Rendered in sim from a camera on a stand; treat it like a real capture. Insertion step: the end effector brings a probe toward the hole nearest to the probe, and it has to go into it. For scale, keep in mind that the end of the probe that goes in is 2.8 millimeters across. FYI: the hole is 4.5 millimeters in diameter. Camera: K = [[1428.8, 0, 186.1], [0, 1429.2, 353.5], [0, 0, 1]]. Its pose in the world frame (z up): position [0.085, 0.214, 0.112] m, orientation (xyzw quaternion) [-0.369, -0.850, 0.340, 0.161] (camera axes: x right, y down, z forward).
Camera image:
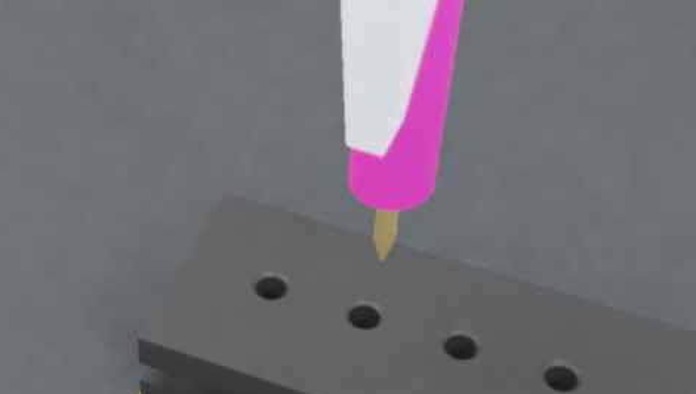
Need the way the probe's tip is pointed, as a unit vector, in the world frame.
[-0.11, -0.04, -0.99]

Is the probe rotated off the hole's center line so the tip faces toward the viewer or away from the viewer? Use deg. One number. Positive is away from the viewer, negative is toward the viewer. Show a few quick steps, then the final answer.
Tip at (381, 260)
20 mm back along its center line: (394, 152)
If it were straight, that would be at (396, 148)
The difference has a component of 4.1 px toward the viewer
At about 5.42 px/mm, that's 4.1 / 5.42 = 0.8 mm
Its back end leans asin(0.8 / 20) = 2° that way, so its tip points away from the viewer
Final answer: 2

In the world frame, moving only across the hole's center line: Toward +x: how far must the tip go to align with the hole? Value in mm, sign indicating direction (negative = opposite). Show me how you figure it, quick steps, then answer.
Move to the right ≈ -1.3 mm, along [-0.53, 0.85, 0.02]
Move away from the viewer ≈ 0.2 mm, along [-0.84, -0.53, 0.08]
x: -1.3 × -0.53 + 0.2 × -0.84 = 0.5 mm
Final answer: 0.5

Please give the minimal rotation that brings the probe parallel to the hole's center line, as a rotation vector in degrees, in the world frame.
[1, -2, 0]

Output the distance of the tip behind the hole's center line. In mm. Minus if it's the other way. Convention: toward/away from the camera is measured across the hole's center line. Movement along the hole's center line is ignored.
-0.2

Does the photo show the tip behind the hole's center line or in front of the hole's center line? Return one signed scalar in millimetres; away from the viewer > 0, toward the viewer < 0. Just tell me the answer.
-0.2

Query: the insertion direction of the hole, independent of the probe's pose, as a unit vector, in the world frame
[-0.08, -0.03, -1.00]
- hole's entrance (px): (364, 314)
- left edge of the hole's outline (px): (348, 312)
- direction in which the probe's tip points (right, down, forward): [0.03, 0.61, 0.79]
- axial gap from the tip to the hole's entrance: 11.6 mm
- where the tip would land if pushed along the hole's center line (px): (373, 316)
